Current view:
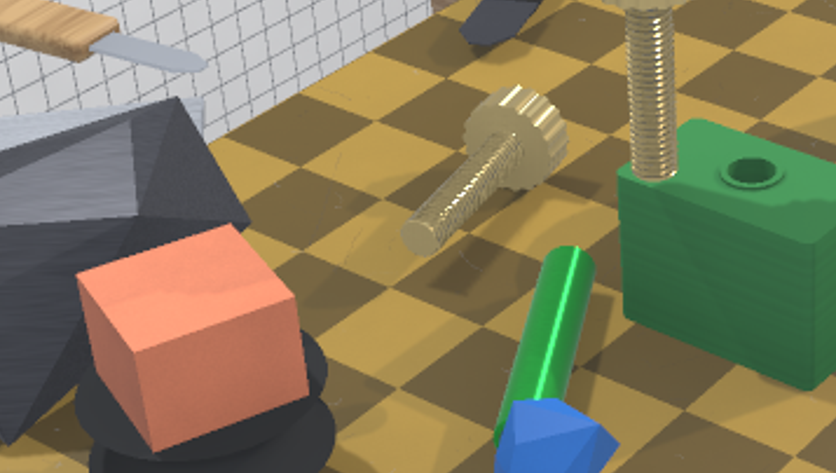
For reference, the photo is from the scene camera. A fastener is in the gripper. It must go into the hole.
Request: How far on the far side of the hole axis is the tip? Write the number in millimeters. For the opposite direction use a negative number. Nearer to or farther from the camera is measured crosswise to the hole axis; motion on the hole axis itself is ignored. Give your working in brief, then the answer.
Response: Tip at (654, 170), hole at (751, 170)
Gap along the axis ≈ 4.8 mm
Pushed straight in, it lands at (655, 186)
Its miss has a component of 14.1 px closer to the camera
Scale that way ≈ 2.05 px/mm
Offset = 14.1 / 2.05 = 6.9 mm
Answer: -6.9
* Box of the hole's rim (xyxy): [726, 157, 776, 183]
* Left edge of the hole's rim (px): (726, 171)
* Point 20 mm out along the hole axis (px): (751, 101)
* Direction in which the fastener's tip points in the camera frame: [0.02, 0.84, 0.54]
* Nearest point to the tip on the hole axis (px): (751, 154)
